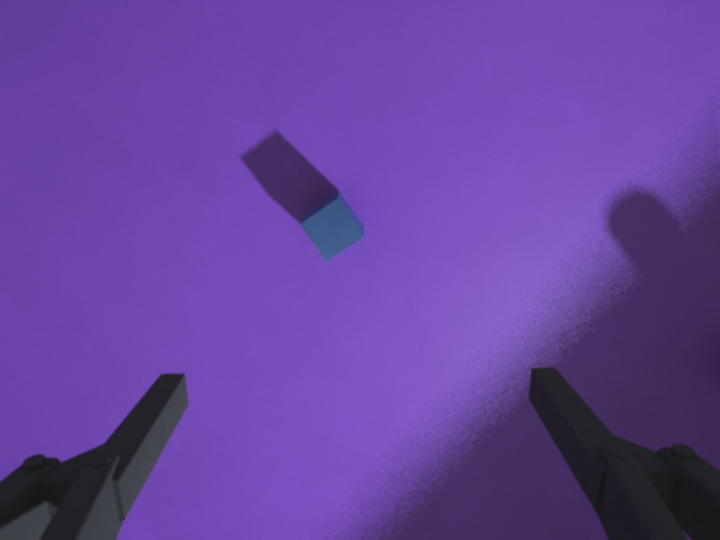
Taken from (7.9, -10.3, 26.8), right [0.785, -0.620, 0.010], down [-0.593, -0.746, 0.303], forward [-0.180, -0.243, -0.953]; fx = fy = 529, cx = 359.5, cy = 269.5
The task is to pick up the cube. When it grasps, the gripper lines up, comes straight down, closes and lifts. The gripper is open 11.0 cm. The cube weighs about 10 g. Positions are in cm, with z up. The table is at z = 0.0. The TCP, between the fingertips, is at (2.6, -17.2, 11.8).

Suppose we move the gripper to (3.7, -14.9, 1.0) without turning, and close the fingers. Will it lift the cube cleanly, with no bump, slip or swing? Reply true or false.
true

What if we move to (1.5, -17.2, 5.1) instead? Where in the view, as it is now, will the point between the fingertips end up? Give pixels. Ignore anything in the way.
(338, 322)

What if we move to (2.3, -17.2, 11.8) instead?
(351, 392)
